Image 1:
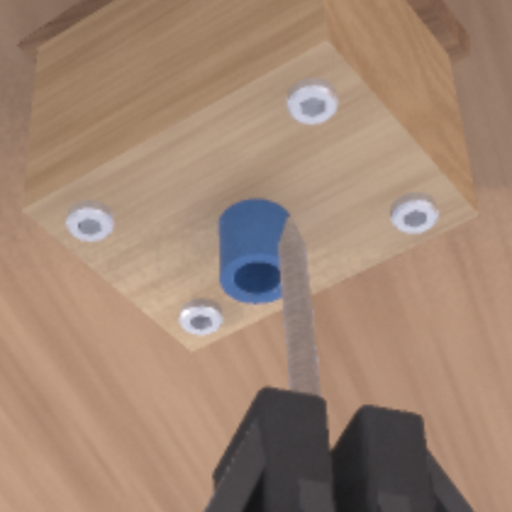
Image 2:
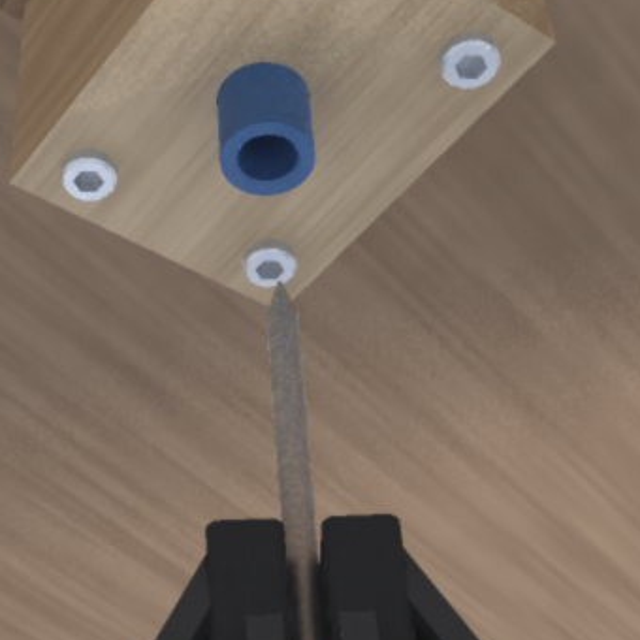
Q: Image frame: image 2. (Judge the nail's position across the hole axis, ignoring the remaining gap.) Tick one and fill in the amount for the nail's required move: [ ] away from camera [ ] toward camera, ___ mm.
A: Toward camera, 12.7 mm
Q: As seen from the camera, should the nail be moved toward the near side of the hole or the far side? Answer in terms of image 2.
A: near
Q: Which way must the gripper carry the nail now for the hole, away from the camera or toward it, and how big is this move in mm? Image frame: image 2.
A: Toward the camera, 12.7 mm.
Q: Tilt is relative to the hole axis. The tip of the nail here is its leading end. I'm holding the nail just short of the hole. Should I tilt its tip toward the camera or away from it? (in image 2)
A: Away from the camera.
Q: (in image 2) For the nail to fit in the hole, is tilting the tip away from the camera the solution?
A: Yes
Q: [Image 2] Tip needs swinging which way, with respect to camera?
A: Away from the camera.
